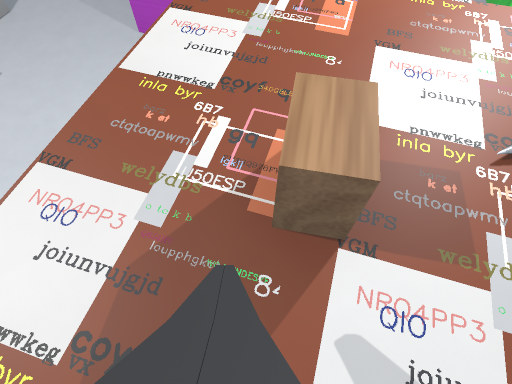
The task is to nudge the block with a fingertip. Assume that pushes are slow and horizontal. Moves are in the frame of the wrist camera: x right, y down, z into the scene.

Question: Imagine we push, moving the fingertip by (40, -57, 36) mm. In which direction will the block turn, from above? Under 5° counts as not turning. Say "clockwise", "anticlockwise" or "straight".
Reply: clockwise

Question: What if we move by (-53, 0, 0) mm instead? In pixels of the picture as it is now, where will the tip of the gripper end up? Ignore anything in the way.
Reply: (82, 273)

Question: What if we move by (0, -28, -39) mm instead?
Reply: (209, 198)

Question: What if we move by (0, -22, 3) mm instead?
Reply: (226, 212)

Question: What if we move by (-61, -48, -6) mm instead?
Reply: (50, 141)

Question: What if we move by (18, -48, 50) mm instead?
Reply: (267, 157)

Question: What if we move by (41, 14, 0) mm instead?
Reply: (336, 311)

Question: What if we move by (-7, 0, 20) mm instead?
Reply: (212, 261)
